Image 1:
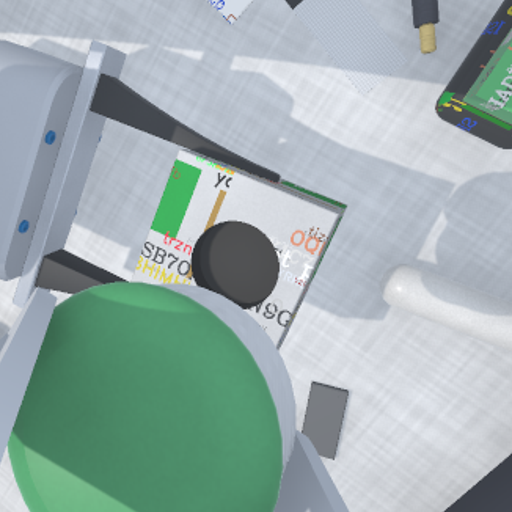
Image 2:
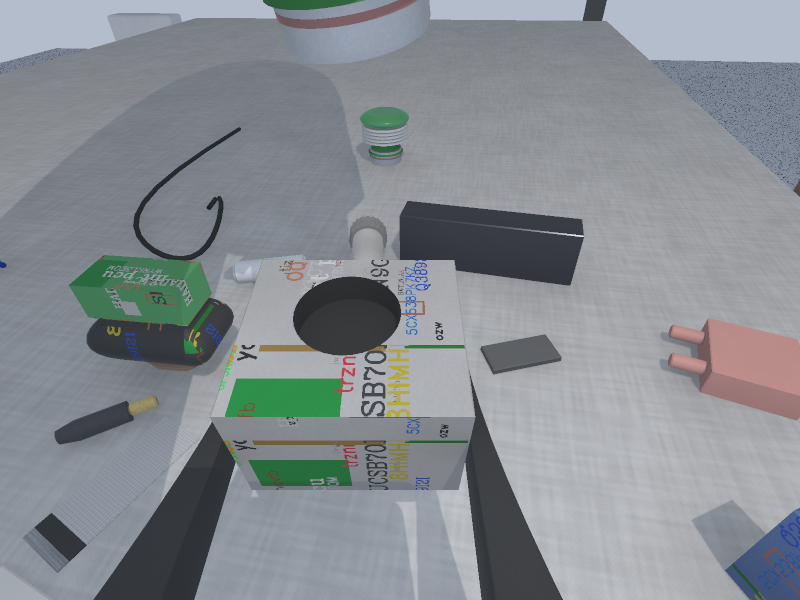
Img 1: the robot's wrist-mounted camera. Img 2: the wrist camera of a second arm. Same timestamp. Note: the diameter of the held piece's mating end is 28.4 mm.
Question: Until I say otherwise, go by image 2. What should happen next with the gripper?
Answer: Swing the held piece's back end 8.9° right and 2.5° away from the camera, pivoting on its leading end. Shift the held piece 0.79 cm left and 1.49 cm toward the camera. Then slide it straight in.
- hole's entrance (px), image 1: (233, 265)
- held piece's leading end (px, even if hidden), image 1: (210, 377)
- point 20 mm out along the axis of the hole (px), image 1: (214, 277)
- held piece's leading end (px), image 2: (358, 34)
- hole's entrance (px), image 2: (347, 312)
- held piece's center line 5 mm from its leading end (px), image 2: (352, 4)
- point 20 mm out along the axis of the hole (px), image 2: (340, 254)
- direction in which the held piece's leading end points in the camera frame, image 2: [0.15, 0.65, 0.74]
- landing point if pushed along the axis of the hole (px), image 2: (372, 273)
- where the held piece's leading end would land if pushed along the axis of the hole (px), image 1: (271, 304)

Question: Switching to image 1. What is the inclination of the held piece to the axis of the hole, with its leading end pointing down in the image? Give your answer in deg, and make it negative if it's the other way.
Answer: 9.2
